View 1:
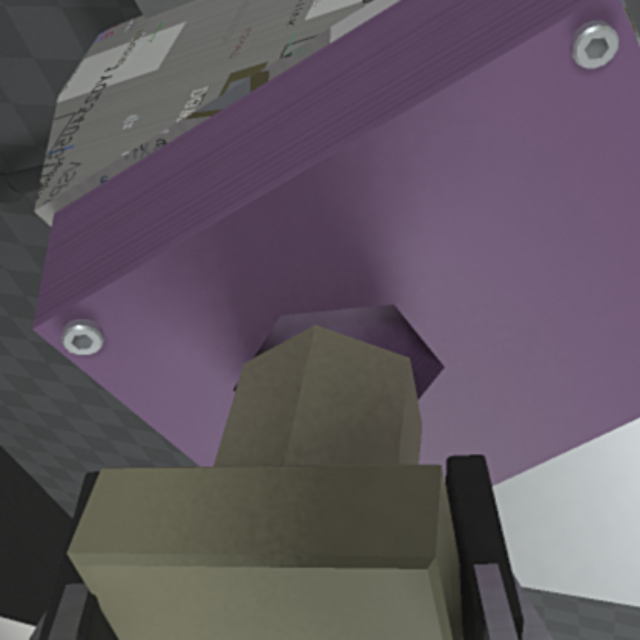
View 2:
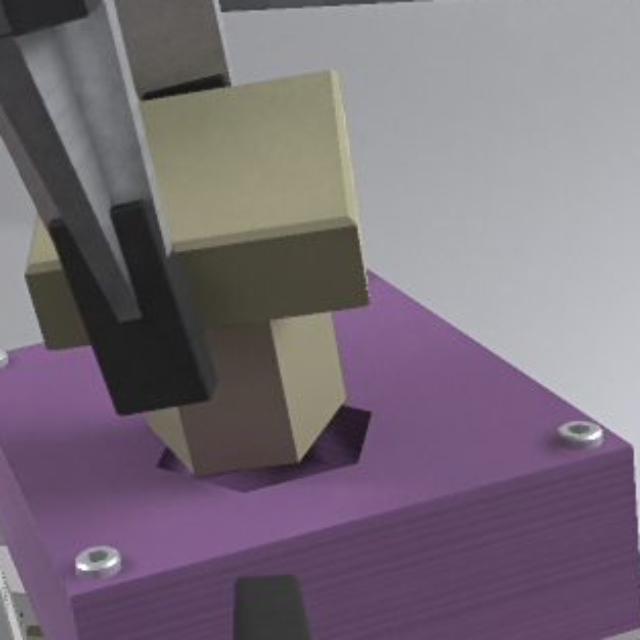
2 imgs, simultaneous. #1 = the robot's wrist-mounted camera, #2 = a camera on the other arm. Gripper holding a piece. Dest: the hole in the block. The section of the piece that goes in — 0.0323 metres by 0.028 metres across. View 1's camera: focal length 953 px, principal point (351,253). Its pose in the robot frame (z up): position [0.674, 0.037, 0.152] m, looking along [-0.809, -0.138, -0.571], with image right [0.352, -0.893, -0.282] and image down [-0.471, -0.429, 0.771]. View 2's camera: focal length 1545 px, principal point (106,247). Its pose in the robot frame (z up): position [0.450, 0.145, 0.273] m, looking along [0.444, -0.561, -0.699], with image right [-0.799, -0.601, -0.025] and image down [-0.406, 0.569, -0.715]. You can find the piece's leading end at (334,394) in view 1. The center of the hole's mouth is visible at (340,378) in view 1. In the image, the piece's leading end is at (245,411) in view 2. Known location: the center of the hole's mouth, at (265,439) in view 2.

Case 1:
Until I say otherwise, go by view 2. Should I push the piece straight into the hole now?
No. Swing the piece's back end 3.5° to the right and 14.4° away from the viewer, pivoting on its leading end. Twist it 20.8° anticlockwise, as seen from its back end. Move the piece 2.6 mm to the right. Then guide it straight in.
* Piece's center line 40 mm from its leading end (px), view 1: (293,612)
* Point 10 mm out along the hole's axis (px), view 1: (347,421)
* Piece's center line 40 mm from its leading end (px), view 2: (199,202)
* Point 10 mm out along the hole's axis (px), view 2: (257,382)
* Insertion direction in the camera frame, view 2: [0.15, 0.94, 0.29]
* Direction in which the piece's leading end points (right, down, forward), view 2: [0.22, 0.83, 0.52]
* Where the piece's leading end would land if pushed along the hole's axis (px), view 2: (250,443)
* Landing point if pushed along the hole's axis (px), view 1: (330,370)

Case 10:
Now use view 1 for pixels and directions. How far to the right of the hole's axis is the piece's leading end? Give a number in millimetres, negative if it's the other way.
-1.4

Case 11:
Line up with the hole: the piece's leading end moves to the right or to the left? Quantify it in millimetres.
Right, 1.4 mm
